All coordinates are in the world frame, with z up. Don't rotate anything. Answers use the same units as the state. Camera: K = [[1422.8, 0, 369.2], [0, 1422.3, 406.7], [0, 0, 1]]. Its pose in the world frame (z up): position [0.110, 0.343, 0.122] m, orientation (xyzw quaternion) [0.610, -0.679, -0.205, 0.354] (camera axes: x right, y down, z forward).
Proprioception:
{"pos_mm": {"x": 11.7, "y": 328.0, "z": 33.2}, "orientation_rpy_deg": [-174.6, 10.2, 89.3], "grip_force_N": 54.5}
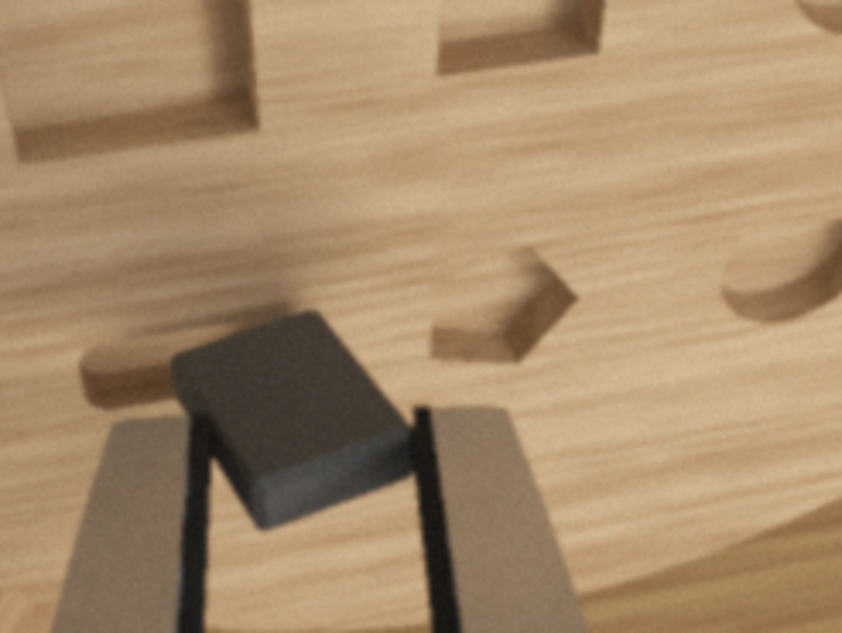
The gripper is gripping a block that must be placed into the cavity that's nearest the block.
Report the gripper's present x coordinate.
11.7 mm

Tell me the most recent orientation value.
[-174.6, 10.2, 89.3]

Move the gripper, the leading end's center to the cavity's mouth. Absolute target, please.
{"x": 6.7, "y": 335.2, "z": 28.7}
